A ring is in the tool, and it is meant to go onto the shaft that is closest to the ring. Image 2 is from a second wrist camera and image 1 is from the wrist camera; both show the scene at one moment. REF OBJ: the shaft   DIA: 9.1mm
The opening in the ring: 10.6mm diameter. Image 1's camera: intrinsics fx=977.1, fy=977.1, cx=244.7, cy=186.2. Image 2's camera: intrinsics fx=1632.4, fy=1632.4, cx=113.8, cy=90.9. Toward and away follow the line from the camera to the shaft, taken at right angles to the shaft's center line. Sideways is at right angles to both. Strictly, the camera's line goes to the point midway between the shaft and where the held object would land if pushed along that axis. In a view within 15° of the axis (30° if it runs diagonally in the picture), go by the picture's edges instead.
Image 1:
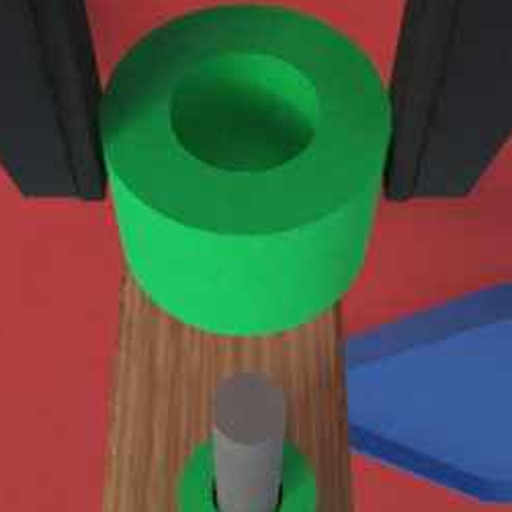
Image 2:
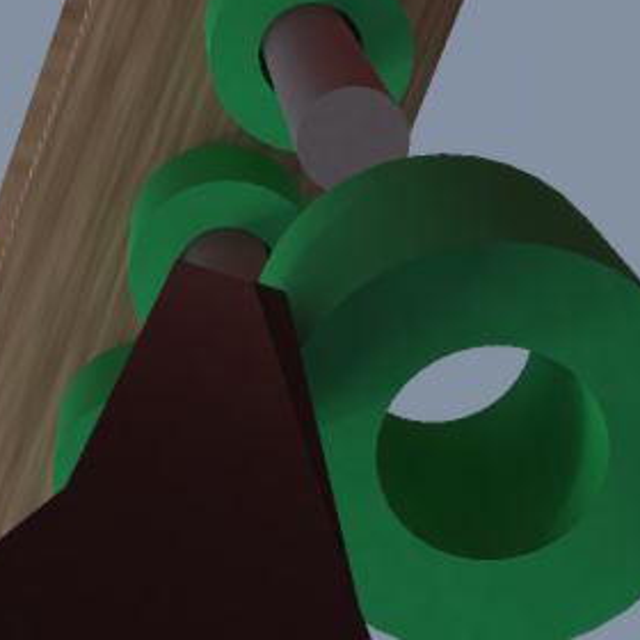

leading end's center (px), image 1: (245, 224)
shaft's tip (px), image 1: (248, 407)
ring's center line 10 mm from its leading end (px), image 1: (245, 154)
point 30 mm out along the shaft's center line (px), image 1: (250, 289)
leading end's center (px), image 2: (435, 332)
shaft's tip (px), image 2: (353, 141)
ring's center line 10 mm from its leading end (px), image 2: (470, 406)
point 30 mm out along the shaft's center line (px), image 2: (412, 263)
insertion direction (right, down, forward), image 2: [0.02, -0.22, 0.97]
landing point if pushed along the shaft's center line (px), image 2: (346, 140)
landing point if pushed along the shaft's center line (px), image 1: (244, 408)
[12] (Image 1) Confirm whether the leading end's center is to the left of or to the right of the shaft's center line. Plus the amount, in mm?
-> 0.5 mm left
